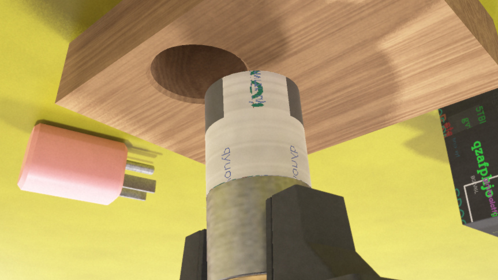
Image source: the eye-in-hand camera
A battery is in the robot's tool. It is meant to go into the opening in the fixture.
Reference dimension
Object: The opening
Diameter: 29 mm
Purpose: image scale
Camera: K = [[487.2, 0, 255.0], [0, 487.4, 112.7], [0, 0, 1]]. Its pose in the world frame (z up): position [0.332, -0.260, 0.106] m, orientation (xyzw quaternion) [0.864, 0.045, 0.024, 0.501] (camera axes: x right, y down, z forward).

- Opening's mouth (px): [199, 77]
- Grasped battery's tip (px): [252, 96]
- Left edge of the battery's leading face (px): [204, 97]
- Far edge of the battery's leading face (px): [249, 120]
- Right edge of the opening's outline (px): [247, 79]
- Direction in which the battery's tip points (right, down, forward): [-0.06, -0.86, 0.50]
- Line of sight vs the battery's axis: 58°
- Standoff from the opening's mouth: 11 mm
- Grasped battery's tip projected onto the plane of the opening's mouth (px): [252, 64]
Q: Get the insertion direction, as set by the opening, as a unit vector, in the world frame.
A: [0.00, 0.00, -1.00]
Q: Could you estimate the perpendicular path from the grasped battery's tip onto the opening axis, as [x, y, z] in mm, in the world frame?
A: [-15.0, -8.2, 0.0]
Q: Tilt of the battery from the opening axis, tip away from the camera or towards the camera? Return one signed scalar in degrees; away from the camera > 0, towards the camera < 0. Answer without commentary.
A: 1
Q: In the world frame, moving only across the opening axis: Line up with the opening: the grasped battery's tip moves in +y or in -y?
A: -y
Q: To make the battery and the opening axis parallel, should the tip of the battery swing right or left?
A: Right
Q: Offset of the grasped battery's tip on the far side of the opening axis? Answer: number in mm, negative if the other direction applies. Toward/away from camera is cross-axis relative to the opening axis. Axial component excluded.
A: -8
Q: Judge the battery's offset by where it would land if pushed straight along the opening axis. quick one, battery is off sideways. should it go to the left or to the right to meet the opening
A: to the left
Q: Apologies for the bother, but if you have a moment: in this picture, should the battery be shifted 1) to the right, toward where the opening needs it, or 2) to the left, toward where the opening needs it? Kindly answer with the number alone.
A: 2
